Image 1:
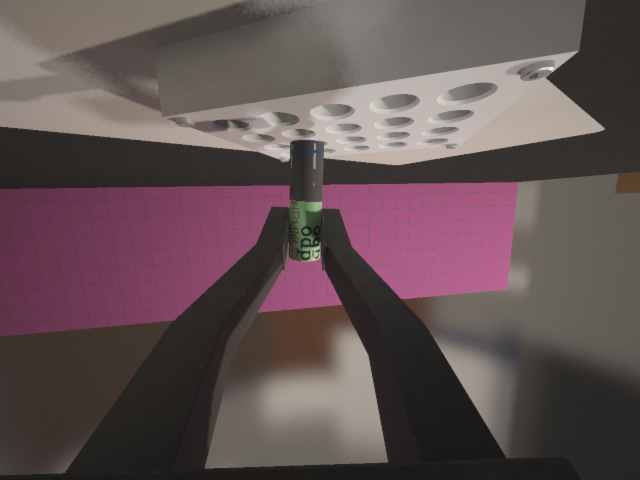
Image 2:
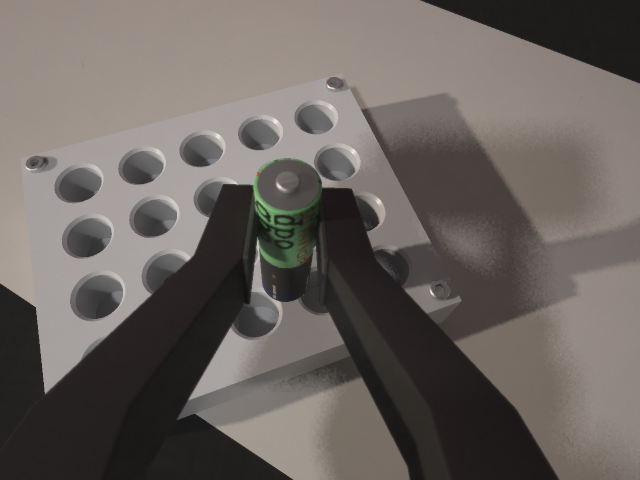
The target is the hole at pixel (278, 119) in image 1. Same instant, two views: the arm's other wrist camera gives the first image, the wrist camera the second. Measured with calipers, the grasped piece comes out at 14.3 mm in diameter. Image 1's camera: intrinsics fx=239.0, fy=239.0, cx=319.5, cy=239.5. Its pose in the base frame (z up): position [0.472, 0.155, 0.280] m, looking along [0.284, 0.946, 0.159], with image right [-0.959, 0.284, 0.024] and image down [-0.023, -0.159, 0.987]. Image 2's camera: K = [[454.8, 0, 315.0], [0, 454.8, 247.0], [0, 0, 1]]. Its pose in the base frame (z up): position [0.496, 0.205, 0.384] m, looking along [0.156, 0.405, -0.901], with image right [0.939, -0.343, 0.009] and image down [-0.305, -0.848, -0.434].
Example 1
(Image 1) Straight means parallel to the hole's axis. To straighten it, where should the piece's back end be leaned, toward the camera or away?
It should be leaned toward the camera.

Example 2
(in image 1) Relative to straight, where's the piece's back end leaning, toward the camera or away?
It's leaning away from the camera.

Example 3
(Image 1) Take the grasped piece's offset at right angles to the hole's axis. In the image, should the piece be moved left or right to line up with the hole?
Left

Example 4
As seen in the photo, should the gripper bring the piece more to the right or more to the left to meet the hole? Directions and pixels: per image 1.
It should bring it more to the left.
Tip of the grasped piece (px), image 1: [307, 142]
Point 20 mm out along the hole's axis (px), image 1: [281, 169]
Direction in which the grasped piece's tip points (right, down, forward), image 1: [0.04, -0.98, -0.19]
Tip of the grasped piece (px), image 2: [285, 280]
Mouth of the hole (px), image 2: [322, 289]
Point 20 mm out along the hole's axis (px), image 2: [324, 265]
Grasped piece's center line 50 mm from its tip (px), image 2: [288, 184]
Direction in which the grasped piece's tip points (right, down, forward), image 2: [-0.07, 0.46, 0.88]
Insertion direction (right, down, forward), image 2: [-0.01, 0.43, 0.90]
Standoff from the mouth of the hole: 9.3 mm
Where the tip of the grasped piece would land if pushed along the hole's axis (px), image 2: [287, 291]
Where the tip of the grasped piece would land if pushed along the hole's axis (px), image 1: [306, 119]

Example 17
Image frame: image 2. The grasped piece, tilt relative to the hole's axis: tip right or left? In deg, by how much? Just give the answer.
Left, 4°

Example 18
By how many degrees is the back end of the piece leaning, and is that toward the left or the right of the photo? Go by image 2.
4°, toward the right.
